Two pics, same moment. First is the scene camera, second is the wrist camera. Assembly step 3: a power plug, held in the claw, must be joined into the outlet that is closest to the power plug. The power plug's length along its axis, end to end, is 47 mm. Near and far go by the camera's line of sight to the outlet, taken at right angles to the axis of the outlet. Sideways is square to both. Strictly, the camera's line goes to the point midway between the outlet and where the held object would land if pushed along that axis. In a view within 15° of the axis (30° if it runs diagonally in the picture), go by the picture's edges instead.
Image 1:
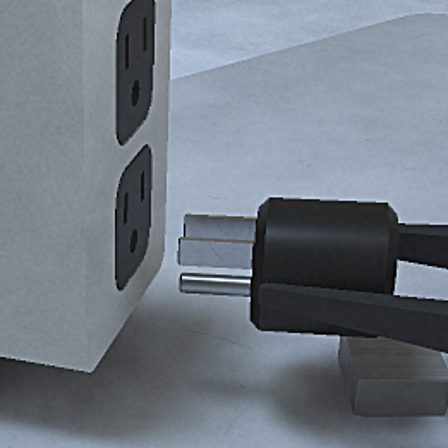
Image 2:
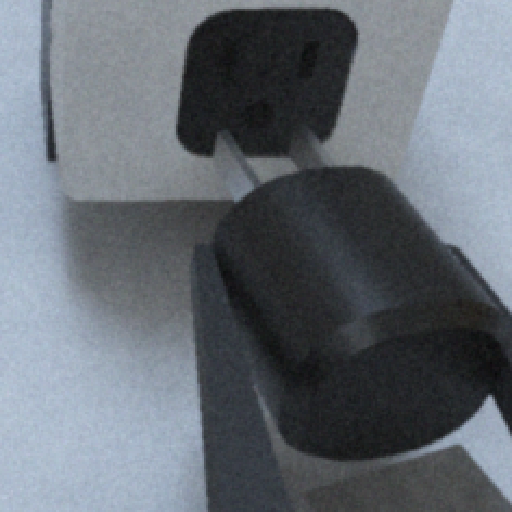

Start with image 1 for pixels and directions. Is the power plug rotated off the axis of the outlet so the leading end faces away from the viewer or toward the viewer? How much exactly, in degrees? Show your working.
If it were straight, the power plug would be seen about 77° from end-on
It's seen about 85° from end-on
Its tail end leans 85 - 77 = 8° away from the viewer, so its leading end points toward the viewer
Answer: toward, 8°
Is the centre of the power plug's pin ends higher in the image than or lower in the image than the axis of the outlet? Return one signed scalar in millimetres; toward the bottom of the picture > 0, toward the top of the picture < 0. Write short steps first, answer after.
Leading end at (180,259), outlet at (134,217)
Gap along the axis ≈ 12.5 mm
Pushed straight in, it lands at (128,252)
Its miss has a component of 34.6 px toward the bottom of the picture
Scale that way ≈ 4.34 px/mm
Offset = 34.6 / 4.34 = 8.0 mm
Answer: 8.0
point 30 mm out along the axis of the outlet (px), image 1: (261,234)
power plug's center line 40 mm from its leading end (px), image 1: (358,269)
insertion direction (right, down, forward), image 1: [-0.93, -0.18, 0.31]
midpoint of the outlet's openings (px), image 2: (263,87)
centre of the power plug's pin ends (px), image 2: (251,166)
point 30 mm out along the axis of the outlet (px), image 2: (312,203)
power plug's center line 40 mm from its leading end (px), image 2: (373,354)
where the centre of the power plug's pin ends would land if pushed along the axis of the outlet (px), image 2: (235,122)
